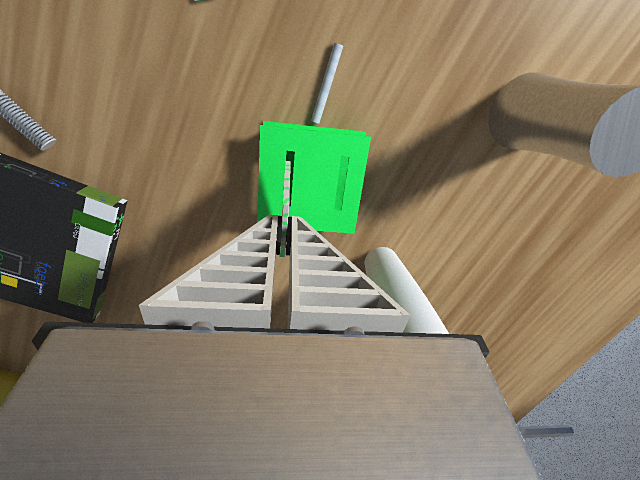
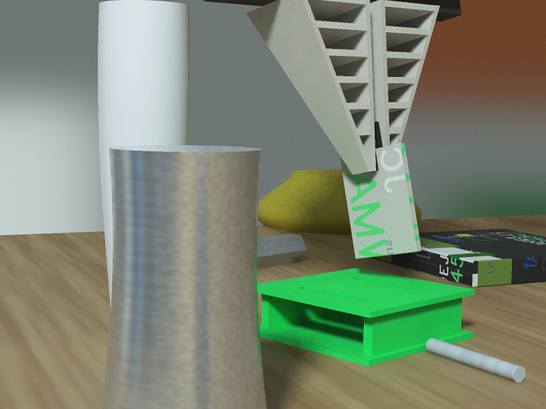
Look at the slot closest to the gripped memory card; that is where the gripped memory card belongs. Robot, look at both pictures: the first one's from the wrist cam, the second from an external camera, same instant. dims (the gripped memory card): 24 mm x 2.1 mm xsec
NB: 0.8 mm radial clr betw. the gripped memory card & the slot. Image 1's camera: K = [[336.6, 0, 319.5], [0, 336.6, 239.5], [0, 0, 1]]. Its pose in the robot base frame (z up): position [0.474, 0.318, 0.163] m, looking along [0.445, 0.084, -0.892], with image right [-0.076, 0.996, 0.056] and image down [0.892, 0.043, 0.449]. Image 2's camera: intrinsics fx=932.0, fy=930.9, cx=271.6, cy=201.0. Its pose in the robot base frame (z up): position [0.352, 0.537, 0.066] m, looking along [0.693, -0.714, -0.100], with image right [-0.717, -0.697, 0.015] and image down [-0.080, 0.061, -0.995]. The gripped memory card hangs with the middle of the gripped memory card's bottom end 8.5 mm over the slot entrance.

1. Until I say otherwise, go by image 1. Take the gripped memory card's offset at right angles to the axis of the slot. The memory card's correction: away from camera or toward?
Toward the camera.
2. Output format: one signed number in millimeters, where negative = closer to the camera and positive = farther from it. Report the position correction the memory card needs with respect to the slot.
-0.7
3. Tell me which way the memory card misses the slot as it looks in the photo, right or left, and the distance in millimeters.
Left, 0.8 millimeters
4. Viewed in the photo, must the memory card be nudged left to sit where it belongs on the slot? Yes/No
No
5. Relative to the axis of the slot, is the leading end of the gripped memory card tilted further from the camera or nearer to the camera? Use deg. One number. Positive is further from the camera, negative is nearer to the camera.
-12
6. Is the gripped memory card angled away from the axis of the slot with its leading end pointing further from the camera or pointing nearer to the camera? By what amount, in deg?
nearer, 12 deg
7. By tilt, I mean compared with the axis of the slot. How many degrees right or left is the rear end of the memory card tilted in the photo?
2° right.
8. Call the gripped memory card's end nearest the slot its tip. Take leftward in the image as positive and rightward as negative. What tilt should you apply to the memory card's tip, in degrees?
-2°
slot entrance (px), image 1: (288, 179)
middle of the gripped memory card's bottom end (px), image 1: (286, 186)
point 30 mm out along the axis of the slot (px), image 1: (286, 203)
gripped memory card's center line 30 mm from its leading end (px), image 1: (284, 228)
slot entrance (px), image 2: (386, 283)
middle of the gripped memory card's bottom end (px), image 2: (387, 255)
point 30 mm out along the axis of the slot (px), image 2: (389, 183)
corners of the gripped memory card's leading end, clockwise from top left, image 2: (355, 259), (360, 258), (421, 251), (417, 251)
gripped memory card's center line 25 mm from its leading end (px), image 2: (374, 172)
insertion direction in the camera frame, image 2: [-0.02, 0.99, 0.10]
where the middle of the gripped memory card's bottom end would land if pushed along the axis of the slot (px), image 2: (386, 283)
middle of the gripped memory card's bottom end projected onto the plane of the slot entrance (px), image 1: (286, 180)
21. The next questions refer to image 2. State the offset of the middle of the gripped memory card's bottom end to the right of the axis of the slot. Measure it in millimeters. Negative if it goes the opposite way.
0.0
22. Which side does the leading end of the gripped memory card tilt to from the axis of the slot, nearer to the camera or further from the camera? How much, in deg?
nearer, 7 deg
